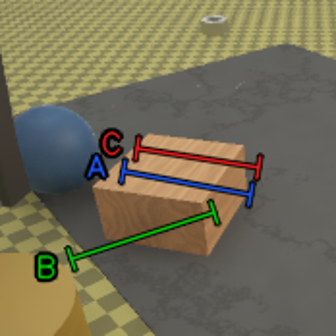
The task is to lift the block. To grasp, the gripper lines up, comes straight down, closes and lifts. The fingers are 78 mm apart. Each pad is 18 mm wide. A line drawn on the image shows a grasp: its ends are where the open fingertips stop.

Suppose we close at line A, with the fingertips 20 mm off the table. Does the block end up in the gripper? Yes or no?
Yes
